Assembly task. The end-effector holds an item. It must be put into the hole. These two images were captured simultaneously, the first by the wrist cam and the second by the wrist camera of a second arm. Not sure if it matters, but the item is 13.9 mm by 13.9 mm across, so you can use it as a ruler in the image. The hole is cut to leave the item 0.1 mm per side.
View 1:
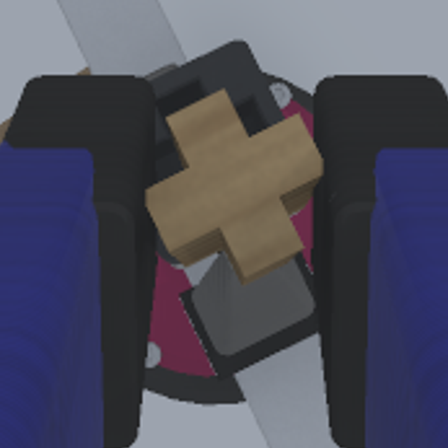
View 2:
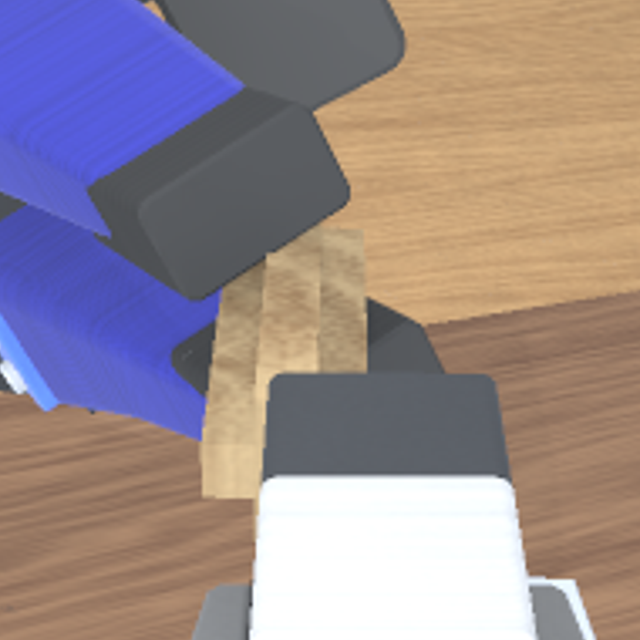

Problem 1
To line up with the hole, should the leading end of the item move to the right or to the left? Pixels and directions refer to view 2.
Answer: Right
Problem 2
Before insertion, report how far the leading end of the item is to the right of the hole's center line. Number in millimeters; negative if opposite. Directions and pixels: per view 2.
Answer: -8
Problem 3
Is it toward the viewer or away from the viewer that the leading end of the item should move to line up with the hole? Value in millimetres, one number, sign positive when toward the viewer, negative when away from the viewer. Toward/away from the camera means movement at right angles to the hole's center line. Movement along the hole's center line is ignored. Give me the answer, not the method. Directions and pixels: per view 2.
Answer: 0
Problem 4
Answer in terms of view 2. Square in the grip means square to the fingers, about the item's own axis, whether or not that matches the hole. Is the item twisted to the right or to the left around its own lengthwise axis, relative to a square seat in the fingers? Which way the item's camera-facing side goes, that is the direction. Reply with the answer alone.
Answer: Right
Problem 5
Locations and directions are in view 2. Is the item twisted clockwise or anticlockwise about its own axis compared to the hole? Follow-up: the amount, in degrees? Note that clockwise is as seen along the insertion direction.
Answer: 1° anticlockwise
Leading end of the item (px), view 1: (234, 216)
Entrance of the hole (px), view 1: (204, 148)
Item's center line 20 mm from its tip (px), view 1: (234, 203)
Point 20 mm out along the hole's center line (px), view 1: (200, 126)
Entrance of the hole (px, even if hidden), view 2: (381, 470)
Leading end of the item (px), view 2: (285, 472)
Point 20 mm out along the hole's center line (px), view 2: (376, 357)
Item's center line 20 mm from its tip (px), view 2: (291, 358)
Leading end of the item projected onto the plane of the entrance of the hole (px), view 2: (285, 473)
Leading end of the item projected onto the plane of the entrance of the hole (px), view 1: (234, 216)
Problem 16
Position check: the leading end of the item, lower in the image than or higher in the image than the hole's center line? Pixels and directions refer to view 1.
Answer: Lower
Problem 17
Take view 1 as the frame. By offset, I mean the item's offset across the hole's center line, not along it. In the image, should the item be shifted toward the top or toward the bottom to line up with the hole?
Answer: Toward the top
